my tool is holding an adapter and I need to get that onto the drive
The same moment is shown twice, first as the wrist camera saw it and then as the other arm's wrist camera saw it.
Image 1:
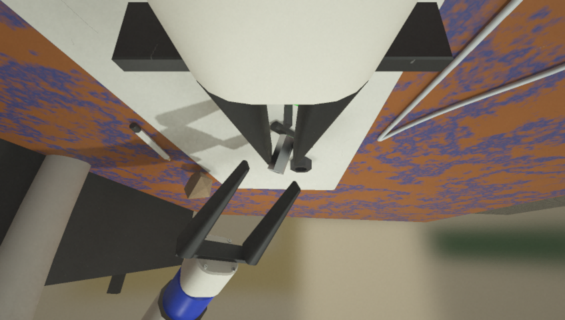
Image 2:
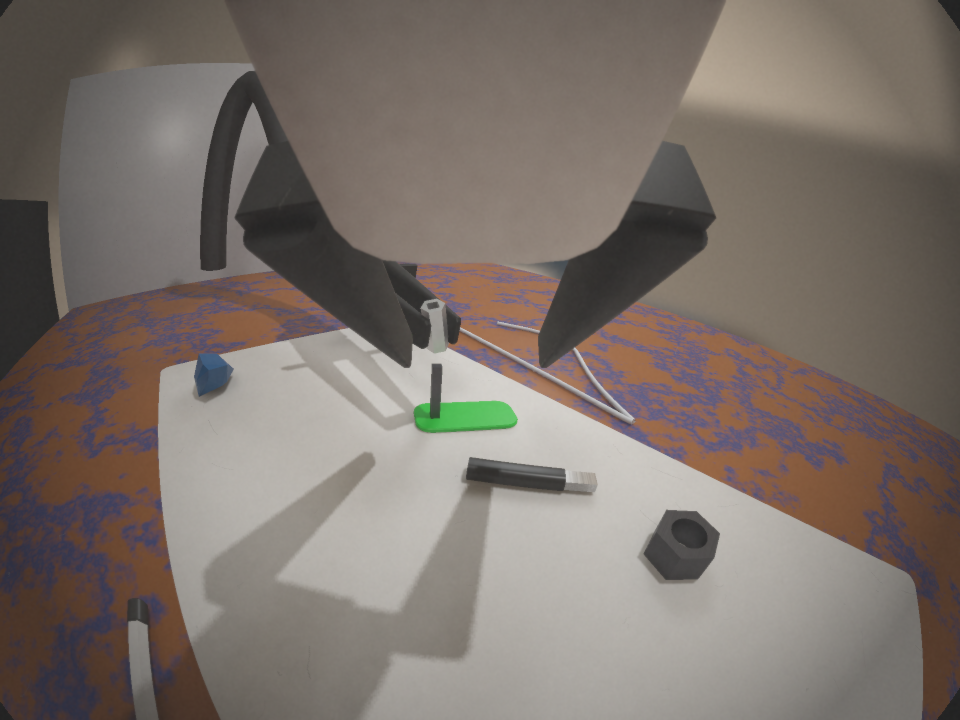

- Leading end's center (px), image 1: [287, 137]
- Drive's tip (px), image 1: [287, 125]
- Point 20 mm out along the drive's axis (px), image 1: [286, 146]
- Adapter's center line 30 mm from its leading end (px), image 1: [275, 170]
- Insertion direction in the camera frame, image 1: [0.04, -0.92, 0.39]
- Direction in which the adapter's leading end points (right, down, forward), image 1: [0.34, -0.92, 0.18]
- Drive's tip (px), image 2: [437, 365]
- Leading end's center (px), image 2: [437, 346]
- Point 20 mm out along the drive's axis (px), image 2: [438, 335]
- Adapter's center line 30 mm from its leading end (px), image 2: [433, 306]
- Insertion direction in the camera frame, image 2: [-0.09, 0.92, 0.38]
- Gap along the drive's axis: 12.4 mm
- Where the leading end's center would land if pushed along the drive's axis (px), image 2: [436, 364]
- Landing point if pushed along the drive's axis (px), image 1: [288, 125]
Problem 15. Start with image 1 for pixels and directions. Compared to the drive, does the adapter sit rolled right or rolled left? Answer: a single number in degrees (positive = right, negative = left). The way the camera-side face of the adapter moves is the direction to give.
-4.4
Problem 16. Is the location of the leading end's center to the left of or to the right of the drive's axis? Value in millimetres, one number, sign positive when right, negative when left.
0.6
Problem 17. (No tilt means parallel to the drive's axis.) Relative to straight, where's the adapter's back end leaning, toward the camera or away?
It's leaning away from the camera.
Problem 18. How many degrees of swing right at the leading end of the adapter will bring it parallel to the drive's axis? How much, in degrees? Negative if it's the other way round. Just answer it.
-17.4
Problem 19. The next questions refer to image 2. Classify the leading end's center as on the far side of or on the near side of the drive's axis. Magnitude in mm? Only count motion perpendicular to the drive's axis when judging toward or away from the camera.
Far side, 1.5 mm
